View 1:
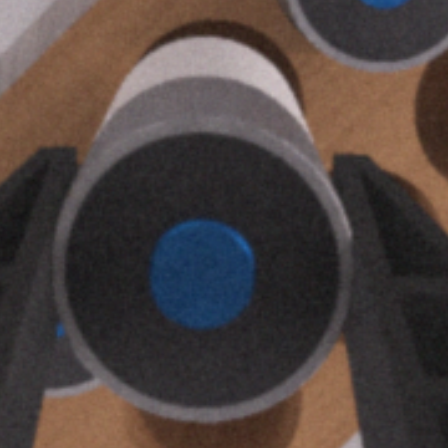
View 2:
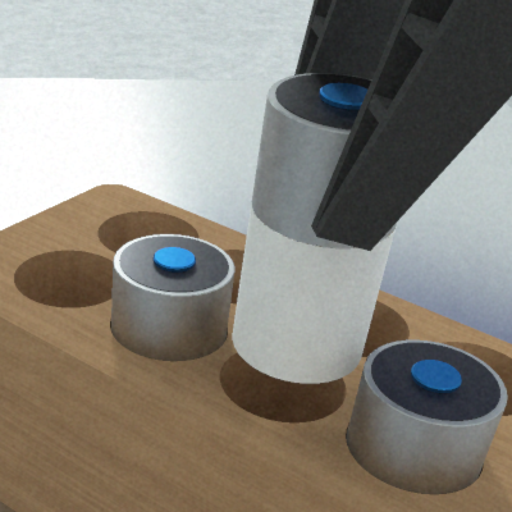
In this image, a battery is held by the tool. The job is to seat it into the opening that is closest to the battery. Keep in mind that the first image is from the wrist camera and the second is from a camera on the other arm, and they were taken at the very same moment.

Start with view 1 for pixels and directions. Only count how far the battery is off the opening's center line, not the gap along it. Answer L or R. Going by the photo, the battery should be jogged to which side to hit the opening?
R
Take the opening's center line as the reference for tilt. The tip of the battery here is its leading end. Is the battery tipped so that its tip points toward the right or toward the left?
Its tip points toward the right.
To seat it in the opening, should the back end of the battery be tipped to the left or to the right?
right
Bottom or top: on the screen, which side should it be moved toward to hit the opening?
top
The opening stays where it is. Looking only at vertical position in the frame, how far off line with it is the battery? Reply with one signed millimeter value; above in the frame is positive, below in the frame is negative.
-1 mm
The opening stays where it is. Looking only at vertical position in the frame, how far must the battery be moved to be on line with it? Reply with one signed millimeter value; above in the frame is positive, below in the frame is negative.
+1 mm
